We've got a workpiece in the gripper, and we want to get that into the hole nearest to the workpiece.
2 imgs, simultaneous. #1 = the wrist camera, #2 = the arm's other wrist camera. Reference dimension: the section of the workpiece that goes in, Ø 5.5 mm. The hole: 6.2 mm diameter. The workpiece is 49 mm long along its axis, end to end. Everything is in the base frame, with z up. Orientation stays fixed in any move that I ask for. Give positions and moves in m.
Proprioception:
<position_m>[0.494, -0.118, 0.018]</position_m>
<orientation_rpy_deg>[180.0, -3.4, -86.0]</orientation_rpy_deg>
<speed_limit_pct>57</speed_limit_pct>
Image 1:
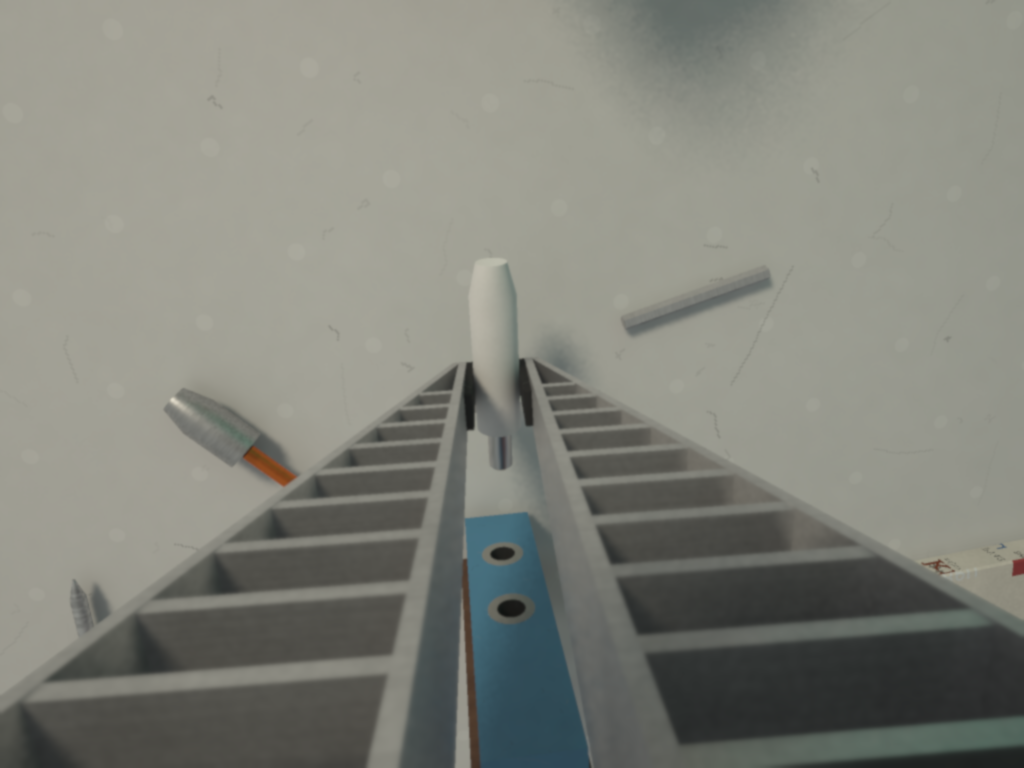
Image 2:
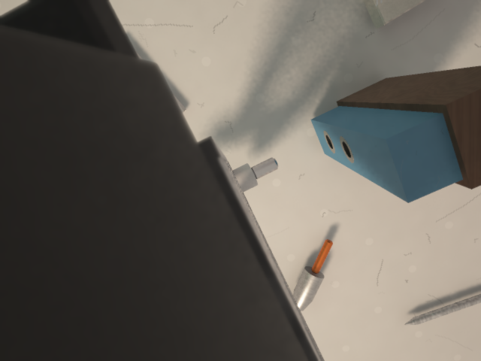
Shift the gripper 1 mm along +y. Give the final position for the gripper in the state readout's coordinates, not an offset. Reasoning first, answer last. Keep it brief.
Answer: Now at [0.494, -0.118, 0.018]
Move by [0.000, 0.001, 0.000]
x: 0.494 + 0.000 = 0.494
y: -0.118 + 0.001 = -0.117
z: 0.018 + 0.000 = 0.018
Answer: [0.494, -0.117, 0.018]
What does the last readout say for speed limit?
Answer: 57%
